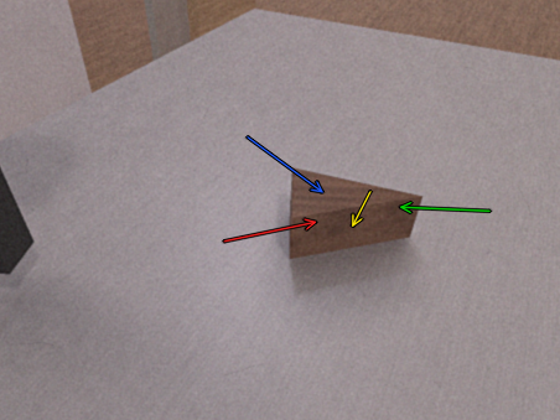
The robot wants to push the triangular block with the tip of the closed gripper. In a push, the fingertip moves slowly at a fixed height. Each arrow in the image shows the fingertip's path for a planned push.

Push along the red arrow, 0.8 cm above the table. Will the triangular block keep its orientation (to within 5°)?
Yes.
